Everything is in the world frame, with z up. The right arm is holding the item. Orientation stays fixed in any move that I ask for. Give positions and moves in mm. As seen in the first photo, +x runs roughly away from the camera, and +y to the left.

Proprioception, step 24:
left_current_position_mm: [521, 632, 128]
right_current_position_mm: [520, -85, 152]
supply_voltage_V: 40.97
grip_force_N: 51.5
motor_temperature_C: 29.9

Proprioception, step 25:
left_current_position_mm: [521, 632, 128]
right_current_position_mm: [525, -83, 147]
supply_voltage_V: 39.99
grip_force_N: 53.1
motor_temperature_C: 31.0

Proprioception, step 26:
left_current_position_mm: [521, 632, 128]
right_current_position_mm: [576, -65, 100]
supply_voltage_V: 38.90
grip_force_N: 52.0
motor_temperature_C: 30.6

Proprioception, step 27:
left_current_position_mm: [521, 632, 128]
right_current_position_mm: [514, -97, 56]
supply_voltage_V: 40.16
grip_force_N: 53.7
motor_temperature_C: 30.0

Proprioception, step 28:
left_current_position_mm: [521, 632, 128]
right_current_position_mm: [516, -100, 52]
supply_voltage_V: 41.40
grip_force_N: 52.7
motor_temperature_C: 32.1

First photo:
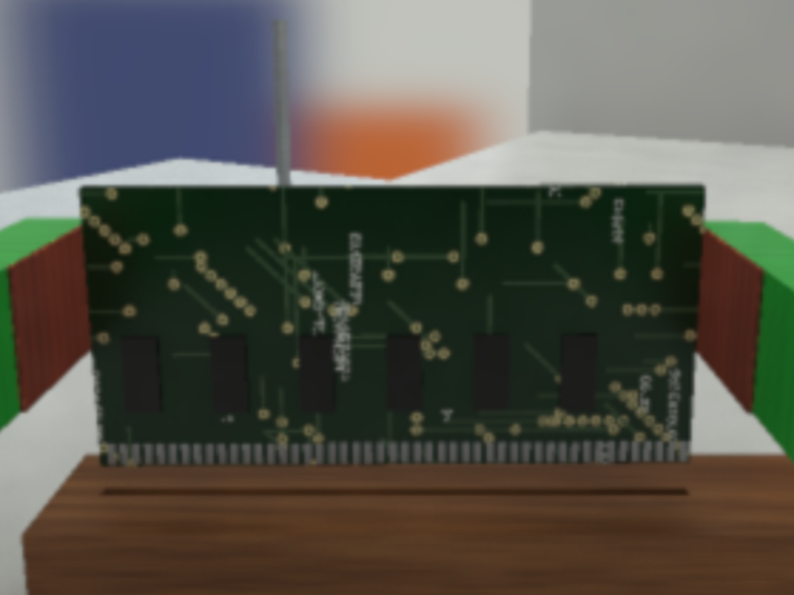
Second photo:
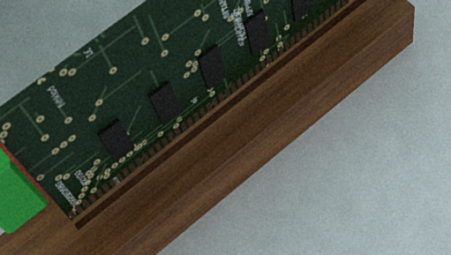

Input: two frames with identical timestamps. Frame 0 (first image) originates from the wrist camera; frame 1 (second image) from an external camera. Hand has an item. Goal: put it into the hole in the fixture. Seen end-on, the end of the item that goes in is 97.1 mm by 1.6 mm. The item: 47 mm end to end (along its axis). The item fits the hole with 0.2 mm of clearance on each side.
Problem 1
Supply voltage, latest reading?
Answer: 41.40 V
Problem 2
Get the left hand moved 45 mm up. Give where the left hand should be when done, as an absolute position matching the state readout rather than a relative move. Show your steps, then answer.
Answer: Now at [521, 632, 128]
Move by [0, 0, 45]
x: 521 + 0 = 521
y: 632 + 0 = 632
z: 128 + 45 = 173
Answer: [521, 632, 173]
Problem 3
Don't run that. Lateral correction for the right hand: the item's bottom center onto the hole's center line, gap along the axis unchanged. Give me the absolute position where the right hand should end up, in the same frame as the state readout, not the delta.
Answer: [516, -100, 52]
